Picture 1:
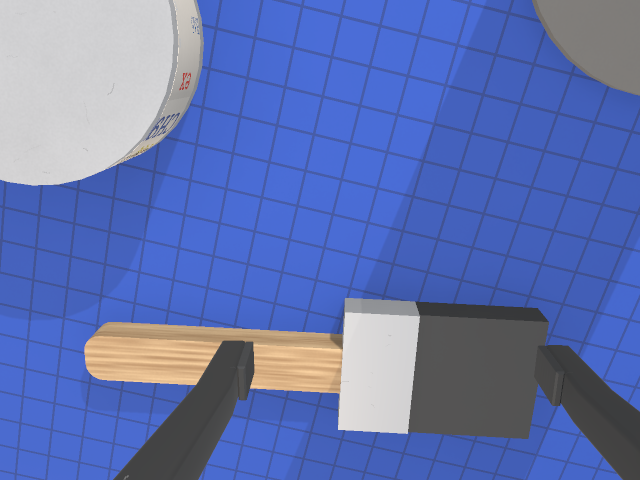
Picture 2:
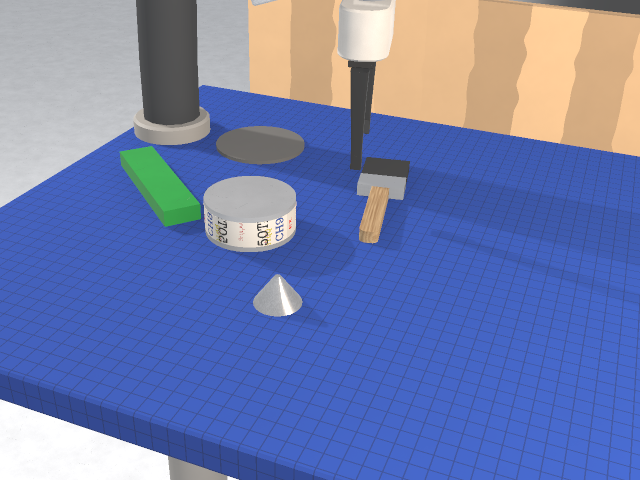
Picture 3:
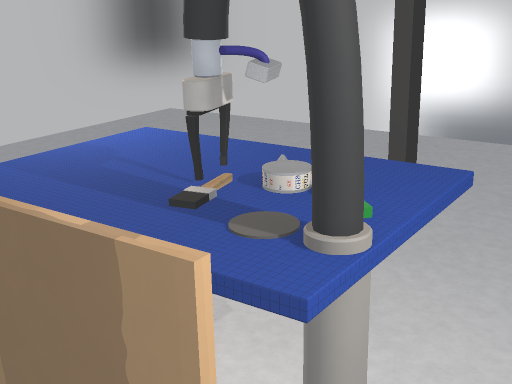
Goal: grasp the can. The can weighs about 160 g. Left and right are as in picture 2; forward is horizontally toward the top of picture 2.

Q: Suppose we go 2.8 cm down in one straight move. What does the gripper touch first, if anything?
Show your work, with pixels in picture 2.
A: Path of the gripper's tip: [360, 149] to [358, 174]
Height above the table: 4.5 cm to 1.7 cm
Nothing is in the way.
Answer: Nothing
